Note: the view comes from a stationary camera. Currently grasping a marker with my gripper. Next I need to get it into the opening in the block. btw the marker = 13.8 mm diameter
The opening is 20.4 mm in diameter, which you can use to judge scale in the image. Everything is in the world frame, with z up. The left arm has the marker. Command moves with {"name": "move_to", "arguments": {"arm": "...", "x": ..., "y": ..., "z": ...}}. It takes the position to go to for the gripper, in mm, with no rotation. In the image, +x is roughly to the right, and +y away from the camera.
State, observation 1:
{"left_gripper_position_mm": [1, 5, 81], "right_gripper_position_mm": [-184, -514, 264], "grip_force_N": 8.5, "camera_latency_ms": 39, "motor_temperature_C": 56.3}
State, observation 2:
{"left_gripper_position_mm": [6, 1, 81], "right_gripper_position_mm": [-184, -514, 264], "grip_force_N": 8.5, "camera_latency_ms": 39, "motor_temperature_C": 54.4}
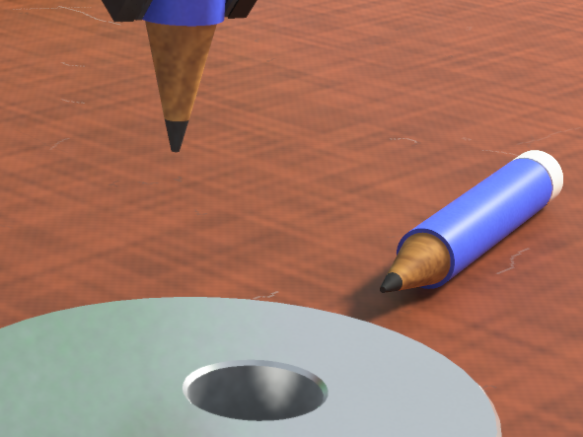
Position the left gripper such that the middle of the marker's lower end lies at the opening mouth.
{"name": "move_to", "arguments": {"arm": "left", "x": 23, "y": -39, "z": 57}}
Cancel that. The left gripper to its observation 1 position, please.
{"name": "move_to", "arguments": {"arm": "left", "x": 1, "y": 5, "z": 81}}
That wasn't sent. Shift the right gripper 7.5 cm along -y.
{"name": "move_to", "arguments": {"arm": "right", "x": -184, "y": -589, "z": 264}}
